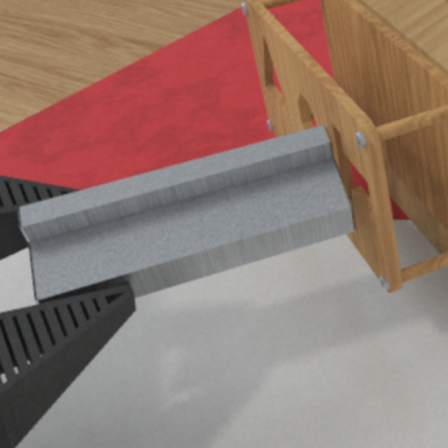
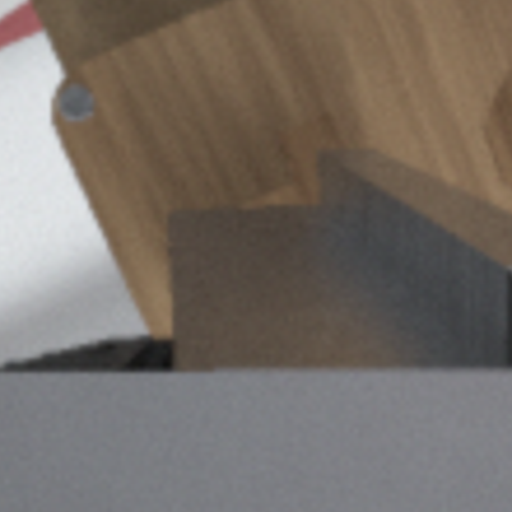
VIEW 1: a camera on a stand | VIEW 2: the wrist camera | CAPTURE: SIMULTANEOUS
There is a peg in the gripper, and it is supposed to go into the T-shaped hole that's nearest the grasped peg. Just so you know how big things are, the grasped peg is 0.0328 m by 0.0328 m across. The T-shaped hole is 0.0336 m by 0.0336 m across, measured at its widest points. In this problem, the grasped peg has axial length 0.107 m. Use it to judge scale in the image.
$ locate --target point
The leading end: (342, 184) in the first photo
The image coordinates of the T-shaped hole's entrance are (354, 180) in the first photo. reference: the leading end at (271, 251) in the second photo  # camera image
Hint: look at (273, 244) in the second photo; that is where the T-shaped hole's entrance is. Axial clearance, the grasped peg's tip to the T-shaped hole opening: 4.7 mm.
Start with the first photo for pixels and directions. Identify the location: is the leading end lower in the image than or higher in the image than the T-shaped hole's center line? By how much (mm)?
0.2 mm lower

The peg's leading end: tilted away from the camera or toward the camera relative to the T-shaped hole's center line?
toward

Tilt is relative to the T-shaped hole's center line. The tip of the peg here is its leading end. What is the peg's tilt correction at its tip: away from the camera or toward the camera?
The tip needs 7° away from the camera.

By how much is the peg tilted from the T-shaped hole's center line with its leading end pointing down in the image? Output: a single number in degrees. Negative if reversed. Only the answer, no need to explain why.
2

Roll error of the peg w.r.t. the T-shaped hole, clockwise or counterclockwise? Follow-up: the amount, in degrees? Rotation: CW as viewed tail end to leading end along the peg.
21° clockwise

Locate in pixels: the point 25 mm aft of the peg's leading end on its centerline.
(275, 204)

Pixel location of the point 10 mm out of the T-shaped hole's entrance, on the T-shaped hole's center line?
(328, 188)

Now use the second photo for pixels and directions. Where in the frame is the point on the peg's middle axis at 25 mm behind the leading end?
(287, 281)

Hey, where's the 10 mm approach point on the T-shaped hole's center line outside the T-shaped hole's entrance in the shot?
(273, 258)

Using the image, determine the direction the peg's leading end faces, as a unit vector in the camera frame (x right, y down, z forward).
[-0.18, -0.30, 0.94]

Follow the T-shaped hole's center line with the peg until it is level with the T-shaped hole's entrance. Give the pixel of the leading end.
(271, 245)

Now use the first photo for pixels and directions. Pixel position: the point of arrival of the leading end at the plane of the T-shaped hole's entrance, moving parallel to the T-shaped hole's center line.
(354, 180)
